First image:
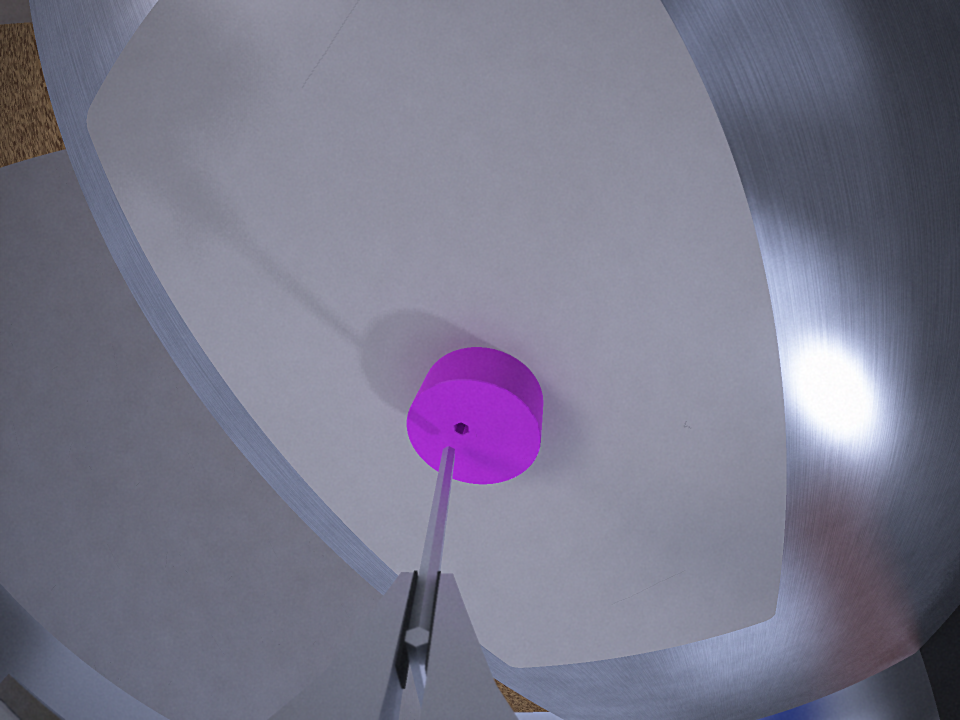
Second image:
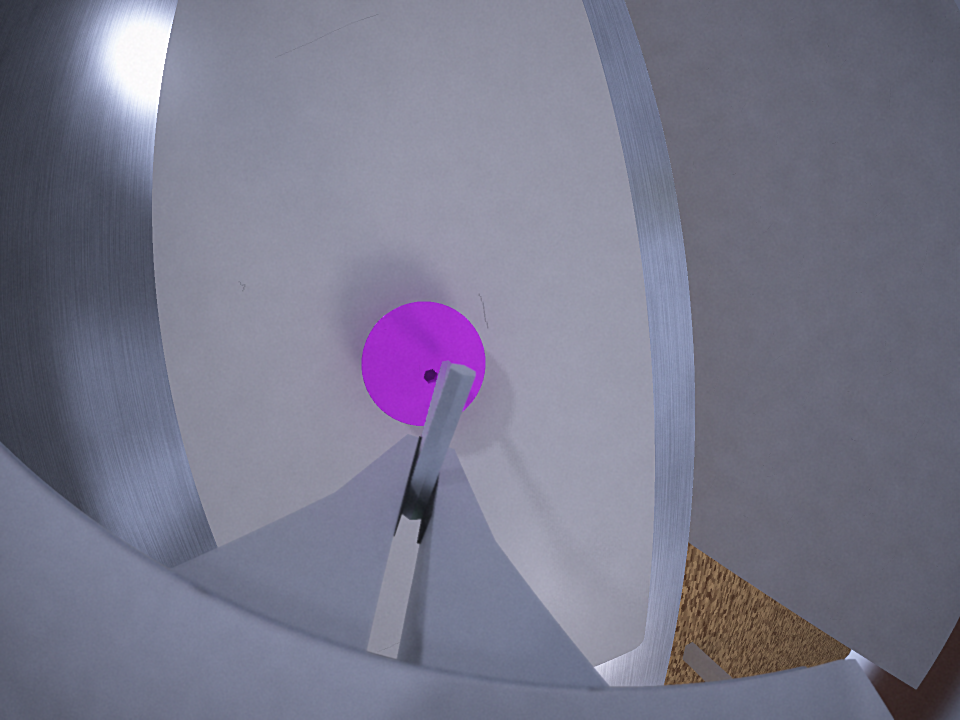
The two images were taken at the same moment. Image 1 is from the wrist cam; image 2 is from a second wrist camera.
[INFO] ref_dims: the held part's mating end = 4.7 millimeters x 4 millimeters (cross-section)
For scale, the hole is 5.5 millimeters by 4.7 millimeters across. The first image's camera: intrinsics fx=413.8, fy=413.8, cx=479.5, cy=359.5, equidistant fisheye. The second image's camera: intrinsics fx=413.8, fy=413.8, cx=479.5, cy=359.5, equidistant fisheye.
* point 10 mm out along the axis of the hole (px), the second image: (434, 379)
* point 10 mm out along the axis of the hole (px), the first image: (455, 448)
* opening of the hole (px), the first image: (461, 429)

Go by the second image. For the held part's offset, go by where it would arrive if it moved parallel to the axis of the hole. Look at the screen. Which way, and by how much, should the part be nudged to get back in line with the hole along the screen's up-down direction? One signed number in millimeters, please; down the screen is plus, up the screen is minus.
+4.3 mm

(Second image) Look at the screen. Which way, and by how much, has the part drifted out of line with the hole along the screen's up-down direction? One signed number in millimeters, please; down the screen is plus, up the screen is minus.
-4.3 mm
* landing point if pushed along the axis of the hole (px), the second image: (444, 364)
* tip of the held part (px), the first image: (449, 451)
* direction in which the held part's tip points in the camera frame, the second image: [0.00, -0.31, 0.95]
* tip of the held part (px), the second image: (446, 365)

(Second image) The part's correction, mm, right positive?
-5.1 mm

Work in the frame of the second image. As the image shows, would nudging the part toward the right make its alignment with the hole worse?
Yes
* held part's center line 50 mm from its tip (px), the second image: (431, 430)
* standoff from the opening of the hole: 5.6 mm
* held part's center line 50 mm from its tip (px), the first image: (434, 543)
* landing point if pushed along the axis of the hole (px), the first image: (452, 440)
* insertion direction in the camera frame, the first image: [0.16, -0.49, 0.86]

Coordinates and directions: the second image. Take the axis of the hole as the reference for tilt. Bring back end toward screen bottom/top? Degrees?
Toward screen top, 12°

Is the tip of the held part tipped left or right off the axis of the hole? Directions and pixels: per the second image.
right

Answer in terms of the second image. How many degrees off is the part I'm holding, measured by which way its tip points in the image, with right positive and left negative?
14°
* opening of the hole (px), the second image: (430, 376)
